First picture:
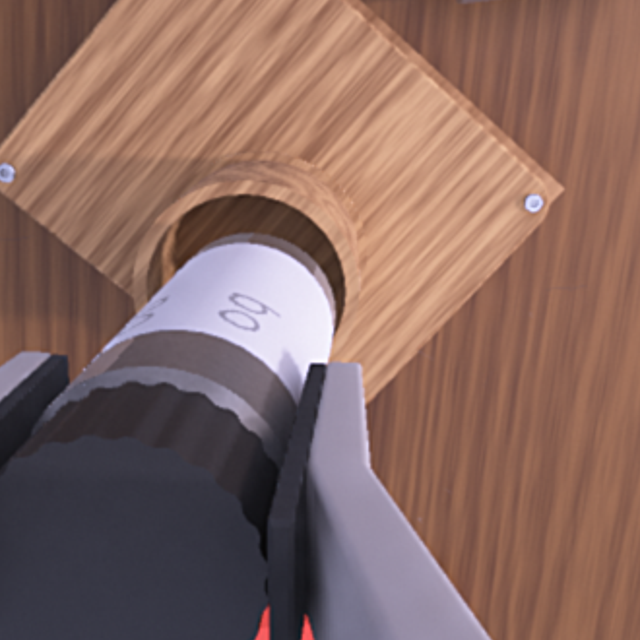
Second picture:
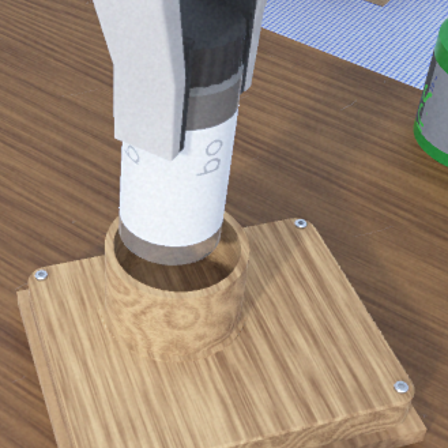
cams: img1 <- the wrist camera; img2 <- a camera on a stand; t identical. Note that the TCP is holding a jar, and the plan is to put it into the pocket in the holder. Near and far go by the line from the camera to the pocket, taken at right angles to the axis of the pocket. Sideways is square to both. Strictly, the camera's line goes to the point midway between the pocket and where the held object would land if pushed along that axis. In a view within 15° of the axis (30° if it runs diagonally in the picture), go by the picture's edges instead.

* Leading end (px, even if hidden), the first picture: x=255, y=309
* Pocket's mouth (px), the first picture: x=246, y=291
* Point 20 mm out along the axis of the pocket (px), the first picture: x=230, y=326
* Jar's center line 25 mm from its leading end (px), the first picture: x=229, y=358
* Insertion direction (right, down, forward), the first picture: [-0.02, -0.20, 0.98]
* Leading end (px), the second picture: x=169, y=234
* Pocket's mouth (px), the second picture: x=176, y=245
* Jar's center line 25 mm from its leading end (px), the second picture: x=174, y=174
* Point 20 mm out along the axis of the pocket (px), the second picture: x=180, y=200
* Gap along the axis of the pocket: 6.1 mm
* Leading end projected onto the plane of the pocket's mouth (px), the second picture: x=168, y=247
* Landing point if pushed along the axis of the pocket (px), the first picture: x=259, y=299
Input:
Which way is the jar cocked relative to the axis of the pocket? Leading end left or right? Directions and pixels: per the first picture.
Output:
Right
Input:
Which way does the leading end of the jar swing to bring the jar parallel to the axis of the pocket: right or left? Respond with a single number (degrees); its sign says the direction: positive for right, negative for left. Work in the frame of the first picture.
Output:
-2
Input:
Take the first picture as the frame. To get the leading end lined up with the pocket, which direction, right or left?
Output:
Left
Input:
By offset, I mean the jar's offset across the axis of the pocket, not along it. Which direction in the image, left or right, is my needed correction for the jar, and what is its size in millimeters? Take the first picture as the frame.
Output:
Left, 3.1 mm
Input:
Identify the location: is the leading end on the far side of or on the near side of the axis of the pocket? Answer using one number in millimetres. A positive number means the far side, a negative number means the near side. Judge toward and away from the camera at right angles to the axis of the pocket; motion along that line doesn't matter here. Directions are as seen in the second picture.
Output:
-1.5
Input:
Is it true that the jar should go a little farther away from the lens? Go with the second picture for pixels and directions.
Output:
Yes
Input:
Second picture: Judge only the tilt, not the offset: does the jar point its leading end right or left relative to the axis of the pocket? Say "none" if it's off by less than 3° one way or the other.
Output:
none
